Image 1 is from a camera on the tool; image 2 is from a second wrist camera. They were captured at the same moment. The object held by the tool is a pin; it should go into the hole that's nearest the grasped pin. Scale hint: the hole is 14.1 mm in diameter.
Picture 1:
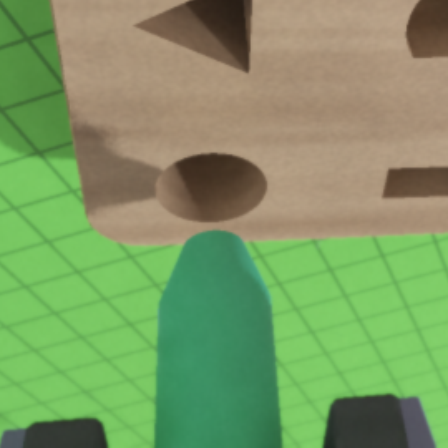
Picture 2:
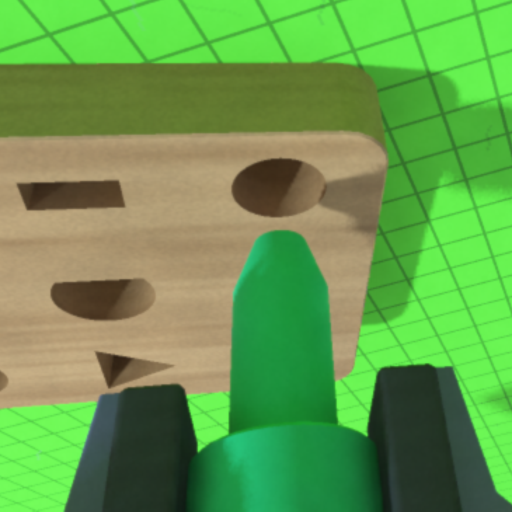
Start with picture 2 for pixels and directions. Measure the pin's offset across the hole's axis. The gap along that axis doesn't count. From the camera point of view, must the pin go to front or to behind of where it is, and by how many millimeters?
To front, 0.7 mm
